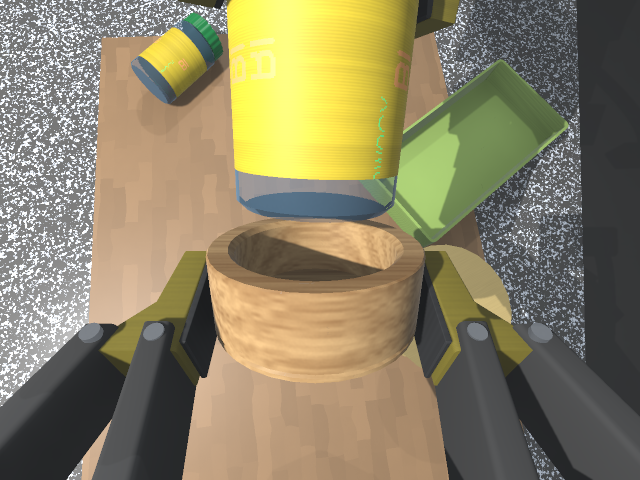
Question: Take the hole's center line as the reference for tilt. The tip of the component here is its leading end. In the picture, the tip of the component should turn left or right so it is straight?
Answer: right
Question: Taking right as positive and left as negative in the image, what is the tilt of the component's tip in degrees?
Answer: -2°
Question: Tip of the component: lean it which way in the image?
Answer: Right
